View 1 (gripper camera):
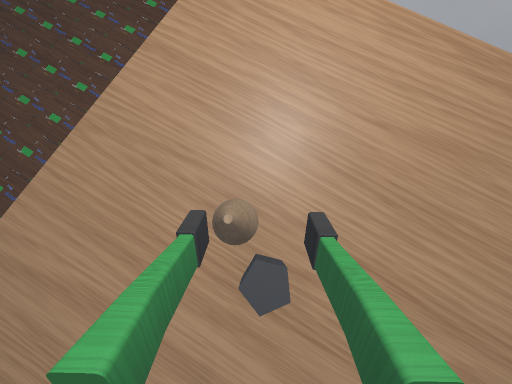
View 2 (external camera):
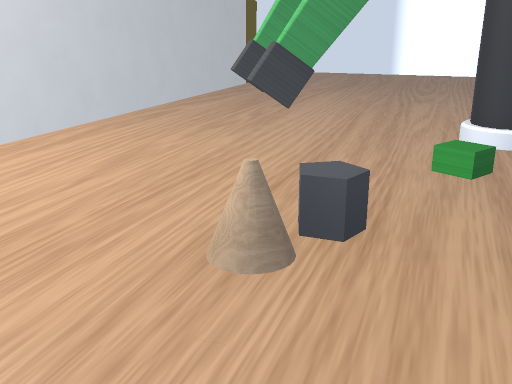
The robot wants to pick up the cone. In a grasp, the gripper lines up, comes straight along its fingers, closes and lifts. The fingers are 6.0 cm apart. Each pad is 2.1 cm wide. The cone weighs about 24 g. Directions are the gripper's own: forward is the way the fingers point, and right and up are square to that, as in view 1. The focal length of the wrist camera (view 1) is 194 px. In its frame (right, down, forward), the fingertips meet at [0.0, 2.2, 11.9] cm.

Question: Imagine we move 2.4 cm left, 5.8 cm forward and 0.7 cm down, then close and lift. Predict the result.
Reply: It slips out of the fingers as they lift.

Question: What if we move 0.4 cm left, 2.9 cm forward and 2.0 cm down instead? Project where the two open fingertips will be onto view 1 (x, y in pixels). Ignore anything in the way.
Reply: [214, 226] and [290, 227]

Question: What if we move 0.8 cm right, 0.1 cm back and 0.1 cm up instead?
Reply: [221, 226] and [320, 228]

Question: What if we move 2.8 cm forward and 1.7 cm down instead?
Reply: [218, 223] and [295, 225]
